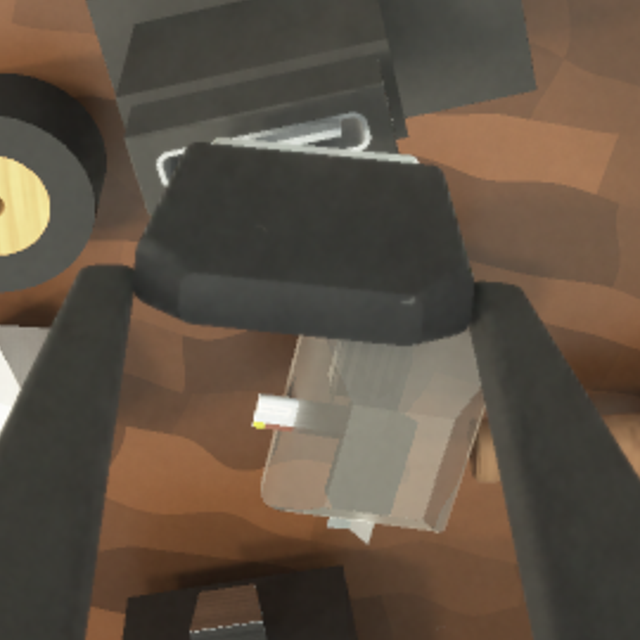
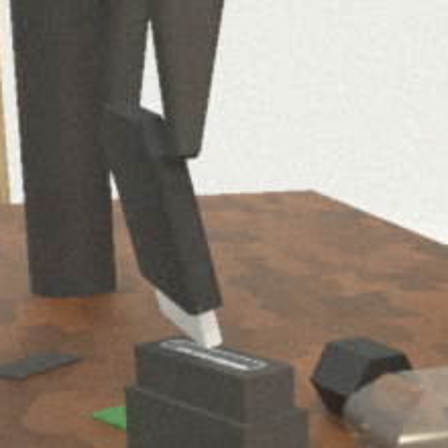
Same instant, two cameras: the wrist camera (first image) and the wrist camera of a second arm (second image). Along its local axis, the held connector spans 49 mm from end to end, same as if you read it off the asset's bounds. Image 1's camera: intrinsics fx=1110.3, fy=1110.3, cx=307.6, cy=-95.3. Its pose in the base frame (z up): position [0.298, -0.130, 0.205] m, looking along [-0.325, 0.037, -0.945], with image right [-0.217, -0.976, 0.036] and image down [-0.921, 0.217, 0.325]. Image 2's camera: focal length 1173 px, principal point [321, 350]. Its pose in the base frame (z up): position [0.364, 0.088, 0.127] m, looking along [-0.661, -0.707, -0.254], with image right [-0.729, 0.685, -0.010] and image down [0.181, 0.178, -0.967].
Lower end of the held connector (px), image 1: [314, 160]
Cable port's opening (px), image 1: [263, 151]
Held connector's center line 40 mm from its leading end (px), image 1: [304, 271]
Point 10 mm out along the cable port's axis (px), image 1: [263, 189]
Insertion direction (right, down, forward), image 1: [-0.04, -0.33, 0.95]
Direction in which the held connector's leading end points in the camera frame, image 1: [0.03, -0.07, 1.00]
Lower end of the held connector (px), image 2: [190, 326]
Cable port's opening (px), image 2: [211, 354]
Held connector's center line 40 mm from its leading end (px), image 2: [143, 154]
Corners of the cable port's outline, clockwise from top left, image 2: [161, 344], [179, 340], [264, 365], [246, 369]
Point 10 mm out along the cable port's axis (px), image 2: [209, 309]
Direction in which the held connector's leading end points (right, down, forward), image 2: [0.20, 0.88, 0.43]
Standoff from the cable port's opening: 5.0 mm
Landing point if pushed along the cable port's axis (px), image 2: [191, 348]
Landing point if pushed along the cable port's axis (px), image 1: [313, 142]

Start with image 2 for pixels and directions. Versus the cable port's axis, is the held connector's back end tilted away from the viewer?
No

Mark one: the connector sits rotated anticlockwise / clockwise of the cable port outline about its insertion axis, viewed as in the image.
clockwise

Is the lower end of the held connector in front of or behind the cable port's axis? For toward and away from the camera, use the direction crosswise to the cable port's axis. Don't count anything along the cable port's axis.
Behind

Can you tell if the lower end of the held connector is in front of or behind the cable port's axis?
Behind

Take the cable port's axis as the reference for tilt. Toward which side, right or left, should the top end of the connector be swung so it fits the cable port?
right

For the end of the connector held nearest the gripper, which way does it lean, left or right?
left
